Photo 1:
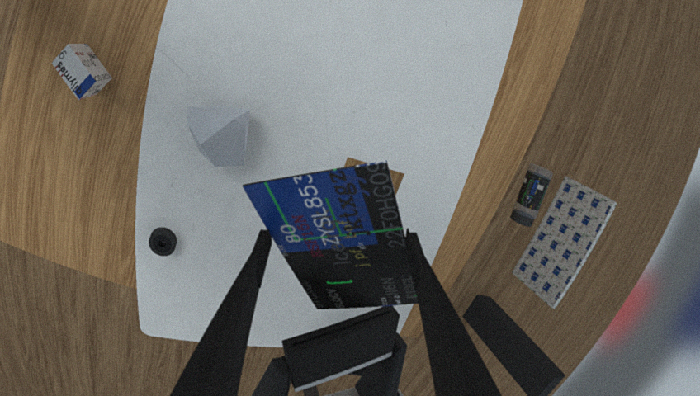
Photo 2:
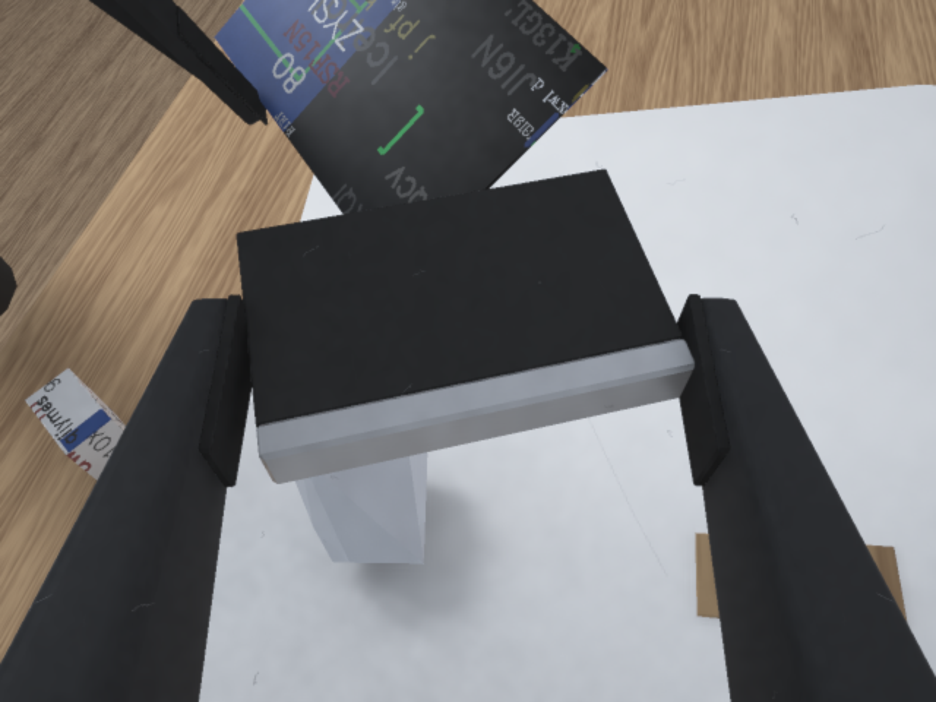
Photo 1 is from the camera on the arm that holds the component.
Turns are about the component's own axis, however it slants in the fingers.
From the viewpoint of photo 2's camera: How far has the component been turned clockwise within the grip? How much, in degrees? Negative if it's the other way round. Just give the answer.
-7

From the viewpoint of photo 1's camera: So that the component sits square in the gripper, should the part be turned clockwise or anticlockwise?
anticlockwise
